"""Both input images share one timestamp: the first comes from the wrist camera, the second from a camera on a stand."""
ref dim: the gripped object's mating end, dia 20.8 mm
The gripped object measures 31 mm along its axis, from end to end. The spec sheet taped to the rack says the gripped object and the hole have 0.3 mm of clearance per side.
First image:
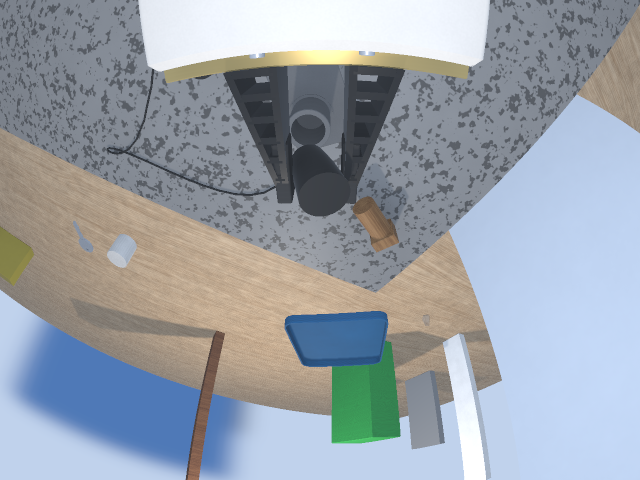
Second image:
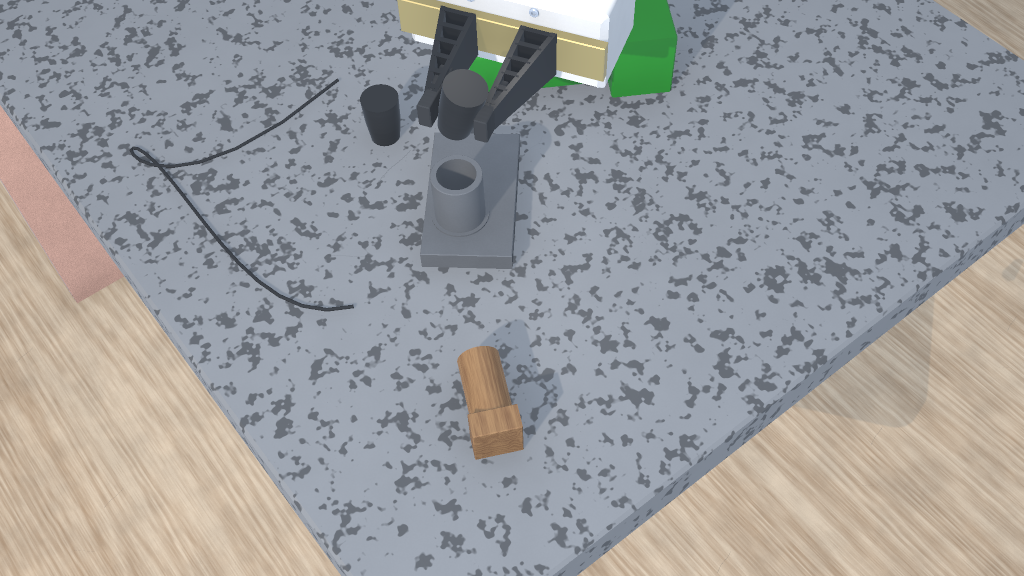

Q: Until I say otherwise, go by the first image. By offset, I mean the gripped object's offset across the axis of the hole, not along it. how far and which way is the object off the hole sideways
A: 2.6 mm right
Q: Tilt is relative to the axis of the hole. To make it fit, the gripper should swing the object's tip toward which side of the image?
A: Right
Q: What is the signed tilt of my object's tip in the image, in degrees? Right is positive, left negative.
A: -16°
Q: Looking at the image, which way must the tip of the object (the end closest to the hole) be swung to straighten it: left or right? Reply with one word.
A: right
